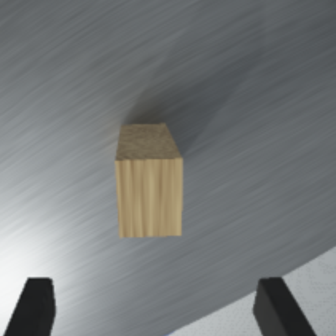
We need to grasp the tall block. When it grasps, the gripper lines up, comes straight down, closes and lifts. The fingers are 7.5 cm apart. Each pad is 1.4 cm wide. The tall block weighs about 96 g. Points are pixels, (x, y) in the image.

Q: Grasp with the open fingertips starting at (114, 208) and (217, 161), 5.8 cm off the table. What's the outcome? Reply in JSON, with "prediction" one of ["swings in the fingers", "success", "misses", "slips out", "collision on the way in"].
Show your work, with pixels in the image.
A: Way in: clear.
The fingers overlap it by 4.7 cm from their tips.
Width at the pads: 3.8 cm
Once gripped, the pads press on it about 5° from head-on.
Weight: about 96 g
Center of mass: (146, 170), 1.5 cm horizontally from the middle of where it's gripped
The pads can hold that.
Answer: {"prediction": "success"}
